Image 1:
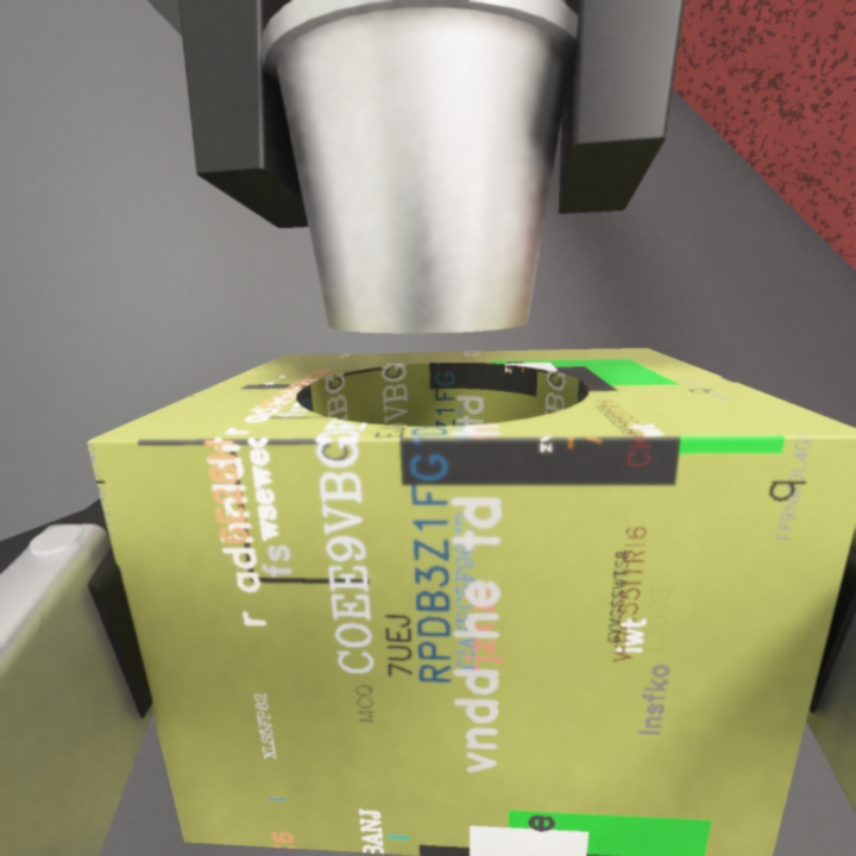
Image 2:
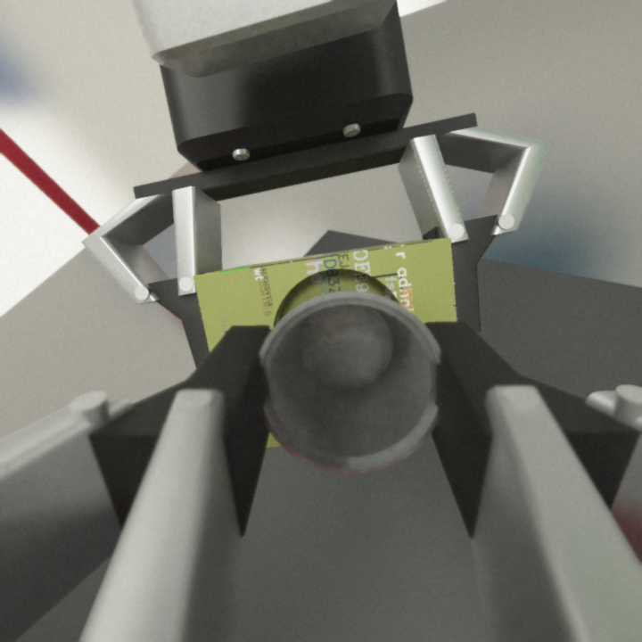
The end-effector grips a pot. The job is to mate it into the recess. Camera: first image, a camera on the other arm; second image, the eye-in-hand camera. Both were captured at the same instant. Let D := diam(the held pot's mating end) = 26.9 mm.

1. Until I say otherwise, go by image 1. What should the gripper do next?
It's lined up and straight, so push it straight in.
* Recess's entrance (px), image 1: [441, 385]
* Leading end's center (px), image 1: [428, 322]
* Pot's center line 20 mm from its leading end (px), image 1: [425, 160]
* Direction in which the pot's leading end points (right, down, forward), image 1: [0.02, 0.96, 0.29]
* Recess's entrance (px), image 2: [339, 336]
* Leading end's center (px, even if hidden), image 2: [346, 345]
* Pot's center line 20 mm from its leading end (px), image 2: [348, 369]
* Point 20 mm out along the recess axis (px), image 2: [340, 356]
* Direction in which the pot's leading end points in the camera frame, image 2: [0.05, -0.20, 0.98]
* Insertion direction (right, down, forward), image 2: [0.04, -0.20, 0.98]
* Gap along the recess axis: 8.7 mm
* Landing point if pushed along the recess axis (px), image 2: [345, 337]
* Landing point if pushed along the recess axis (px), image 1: [429, 385]

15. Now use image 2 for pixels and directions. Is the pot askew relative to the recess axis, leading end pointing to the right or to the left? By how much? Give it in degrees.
0.6° right
